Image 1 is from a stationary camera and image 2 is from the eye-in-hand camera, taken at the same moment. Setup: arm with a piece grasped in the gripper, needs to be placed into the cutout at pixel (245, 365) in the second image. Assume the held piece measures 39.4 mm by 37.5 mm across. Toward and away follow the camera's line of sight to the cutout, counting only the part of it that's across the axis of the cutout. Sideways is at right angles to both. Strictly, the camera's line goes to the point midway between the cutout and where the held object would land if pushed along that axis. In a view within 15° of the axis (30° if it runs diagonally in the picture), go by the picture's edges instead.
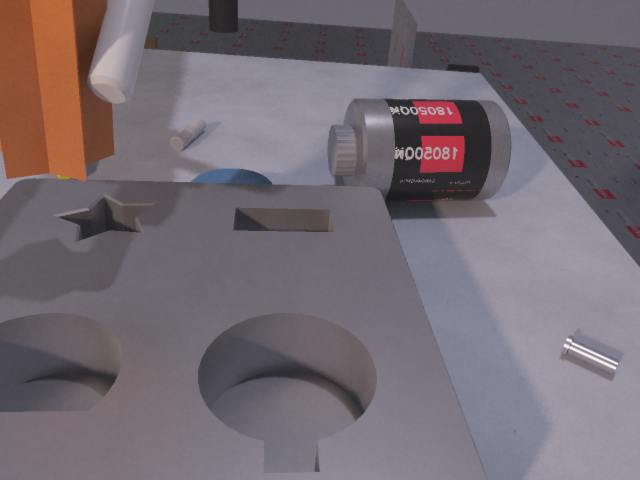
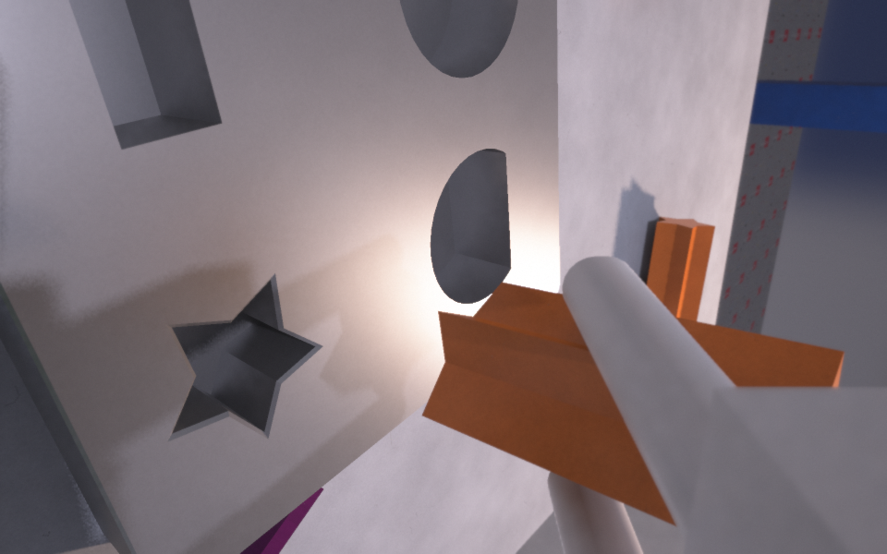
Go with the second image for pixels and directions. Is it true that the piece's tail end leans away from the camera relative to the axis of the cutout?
no

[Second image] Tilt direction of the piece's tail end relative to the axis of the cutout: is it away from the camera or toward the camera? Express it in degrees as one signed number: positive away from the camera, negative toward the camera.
-3

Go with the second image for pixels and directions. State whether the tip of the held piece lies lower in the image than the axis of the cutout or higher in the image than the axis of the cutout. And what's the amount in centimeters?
higher, 2.58 cm

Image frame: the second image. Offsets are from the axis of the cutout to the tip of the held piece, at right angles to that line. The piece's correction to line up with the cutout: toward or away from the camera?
Toward

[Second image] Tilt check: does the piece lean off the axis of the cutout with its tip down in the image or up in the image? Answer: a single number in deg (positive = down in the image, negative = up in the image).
3

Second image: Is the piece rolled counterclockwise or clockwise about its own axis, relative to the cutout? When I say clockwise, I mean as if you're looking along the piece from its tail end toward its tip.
clockwise
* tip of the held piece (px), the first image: (55, 159)
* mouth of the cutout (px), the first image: (107, 216)
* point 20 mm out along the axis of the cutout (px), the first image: (100, 176)
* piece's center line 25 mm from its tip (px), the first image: (47, 91)
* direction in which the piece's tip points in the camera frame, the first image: [-0.14, 0.85, 0.51]
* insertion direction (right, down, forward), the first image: [-0.06, 0.85, 0.52]
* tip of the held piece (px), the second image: (474, 358)
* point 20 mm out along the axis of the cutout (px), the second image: (293, 393)
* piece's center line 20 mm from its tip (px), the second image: (543, 381)
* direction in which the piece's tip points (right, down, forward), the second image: [-0.74, -0.16, 0.65]
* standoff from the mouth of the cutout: 4.38 cm
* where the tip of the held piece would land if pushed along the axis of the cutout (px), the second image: (357, 311)
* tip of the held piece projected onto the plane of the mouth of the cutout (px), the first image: (75, 260)

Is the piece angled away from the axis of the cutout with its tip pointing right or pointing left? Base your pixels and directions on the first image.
left

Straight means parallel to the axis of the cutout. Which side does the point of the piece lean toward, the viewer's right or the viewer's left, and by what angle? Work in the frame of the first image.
The viewer's left, 4°

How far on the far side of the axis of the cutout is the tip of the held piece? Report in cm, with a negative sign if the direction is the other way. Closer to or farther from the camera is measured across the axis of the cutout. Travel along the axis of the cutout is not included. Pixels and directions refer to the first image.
-3.37

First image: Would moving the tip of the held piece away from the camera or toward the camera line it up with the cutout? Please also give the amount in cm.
away, 3.37 cm
